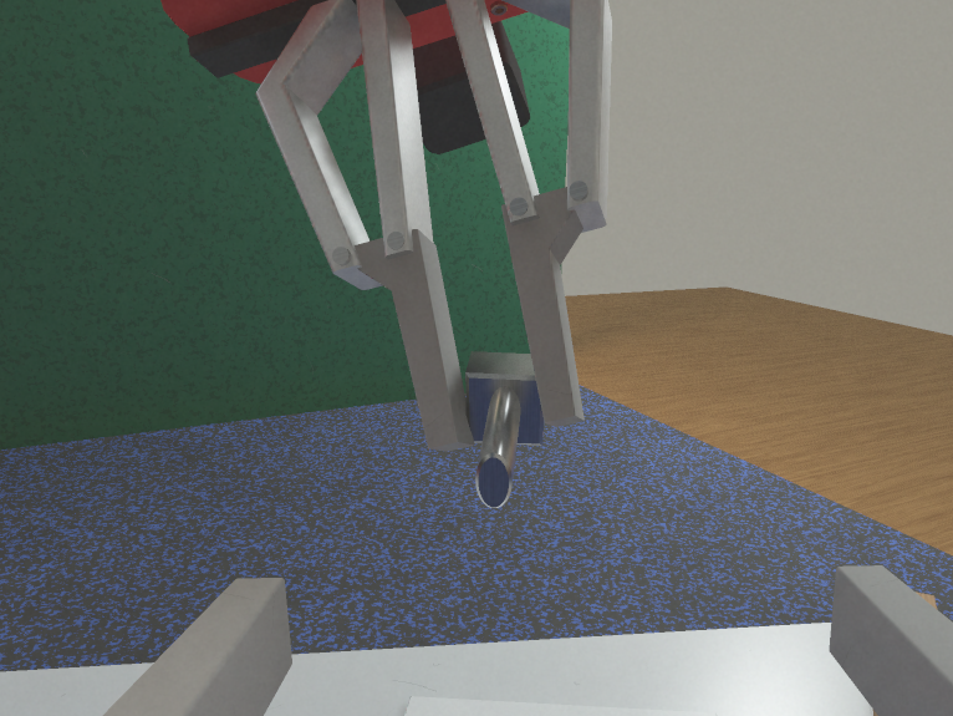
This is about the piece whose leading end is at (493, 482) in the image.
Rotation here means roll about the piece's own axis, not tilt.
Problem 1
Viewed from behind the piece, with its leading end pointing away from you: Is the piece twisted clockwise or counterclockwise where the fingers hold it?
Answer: Counterclockwise
